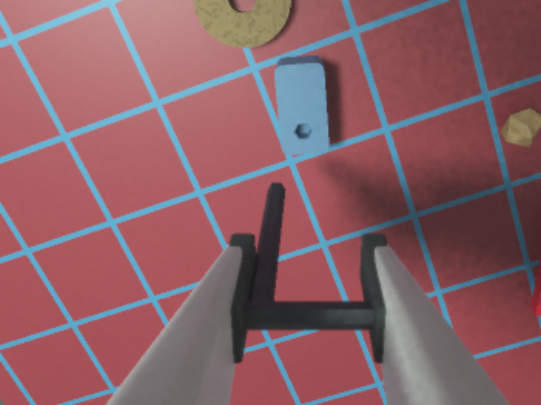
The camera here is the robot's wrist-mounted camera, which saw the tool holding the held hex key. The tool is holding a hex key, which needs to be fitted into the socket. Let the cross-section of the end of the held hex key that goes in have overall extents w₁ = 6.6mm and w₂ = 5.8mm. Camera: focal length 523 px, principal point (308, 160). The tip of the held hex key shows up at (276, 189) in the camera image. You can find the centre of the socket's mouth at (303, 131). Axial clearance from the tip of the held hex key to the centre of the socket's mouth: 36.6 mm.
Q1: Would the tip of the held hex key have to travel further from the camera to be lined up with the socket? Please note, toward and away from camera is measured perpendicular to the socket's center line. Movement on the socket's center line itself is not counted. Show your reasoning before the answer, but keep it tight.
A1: Tip at (276, 189), socket at (303, 131)
Gap along the axis ≈ 36.6 mm
Pushed straight in, it lands at (281, 156)
Its miss has a component of 26.3 px further from the camera
Scale that way ≈ 2.18 px/mm
Offset = 26.3 / 2.18 = 12.1 mm
Answer: No
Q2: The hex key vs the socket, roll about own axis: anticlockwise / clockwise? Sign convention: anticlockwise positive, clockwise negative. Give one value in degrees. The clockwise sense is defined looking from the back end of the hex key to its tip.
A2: -4
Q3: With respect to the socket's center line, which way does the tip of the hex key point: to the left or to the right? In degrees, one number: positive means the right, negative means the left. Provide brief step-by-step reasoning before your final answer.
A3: Tip at (276, 189)
50 mm back along its center line: (266, 257)
If it were straight, that would be at (267, 258)
The difference has a component of 1.0 px to the left
At about 3.52 px/mm, that's 1.0 / 3.52 = 0.3 mm
Its back end leans asin(0.3 / 50) = 0° that way
Answer: 0
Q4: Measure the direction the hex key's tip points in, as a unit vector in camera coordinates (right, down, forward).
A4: [0.00, -0.34, 0.94]
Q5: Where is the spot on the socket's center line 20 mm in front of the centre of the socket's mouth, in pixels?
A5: (303, 146)
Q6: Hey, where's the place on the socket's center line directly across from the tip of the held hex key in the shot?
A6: (302, 160)
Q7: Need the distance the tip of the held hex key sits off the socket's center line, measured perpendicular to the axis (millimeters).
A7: 15.0 mm
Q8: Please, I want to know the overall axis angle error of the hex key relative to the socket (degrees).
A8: 0 deg
